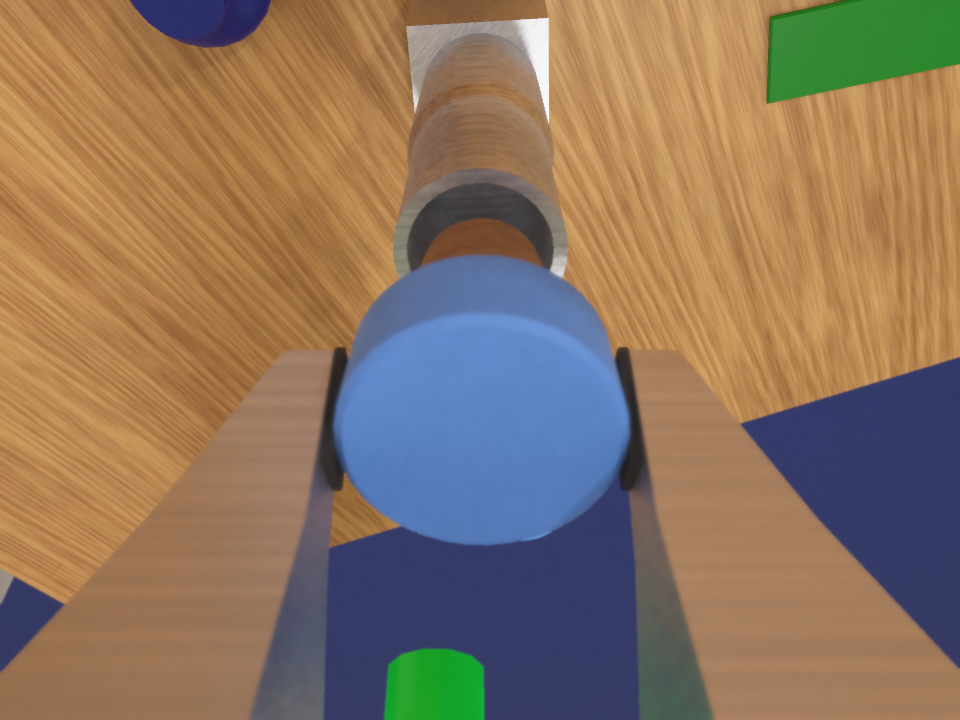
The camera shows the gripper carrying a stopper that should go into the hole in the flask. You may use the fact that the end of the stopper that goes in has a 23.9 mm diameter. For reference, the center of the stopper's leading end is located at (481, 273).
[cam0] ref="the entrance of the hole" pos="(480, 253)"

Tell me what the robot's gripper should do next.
It's lined up and straight, so guide it straight in.

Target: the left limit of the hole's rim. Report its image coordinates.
(407, 253)

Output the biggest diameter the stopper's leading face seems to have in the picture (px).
118

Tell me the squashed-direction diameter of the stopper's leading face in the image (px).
105

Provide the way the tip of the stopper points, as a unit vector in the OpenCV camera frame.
[0.00, -0.55, 0.84]

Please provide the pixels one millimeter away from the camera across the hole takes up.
5.4

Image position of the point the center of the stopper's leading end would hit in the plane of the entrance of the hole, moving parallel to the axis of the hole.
(481, 251)

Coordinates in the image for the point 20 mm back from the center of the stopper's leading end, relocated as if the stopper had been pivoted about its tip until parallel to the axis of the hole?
(481, 339)
